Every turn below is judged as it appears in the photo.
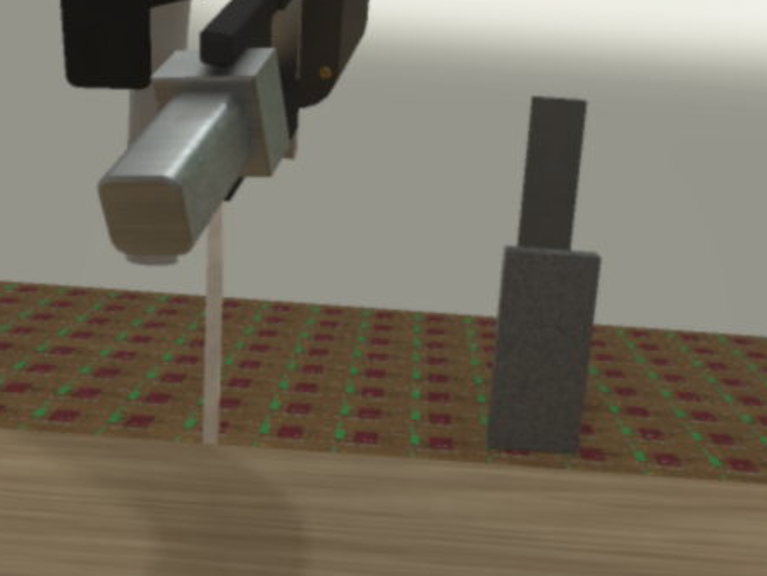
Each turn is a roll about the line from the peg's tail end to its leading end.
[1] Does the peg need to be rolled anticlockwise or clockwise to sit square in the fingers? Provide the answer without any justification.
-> Clockwise
